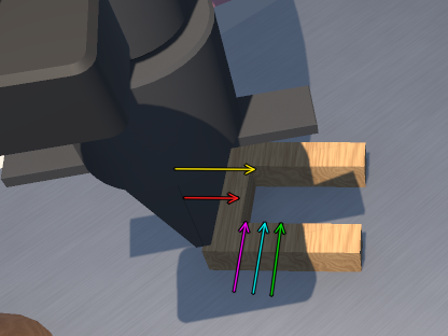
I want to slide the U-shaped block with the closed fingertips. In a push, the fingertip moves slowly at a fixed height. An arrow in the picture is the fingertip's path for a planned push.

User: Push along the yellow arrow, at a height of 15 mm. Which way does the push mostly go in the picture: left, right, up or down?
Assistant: right

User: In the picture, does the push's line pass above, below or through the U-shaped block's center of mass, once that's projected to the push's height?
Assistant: Above it

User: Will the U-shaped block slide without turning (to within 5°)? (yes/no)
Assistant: no
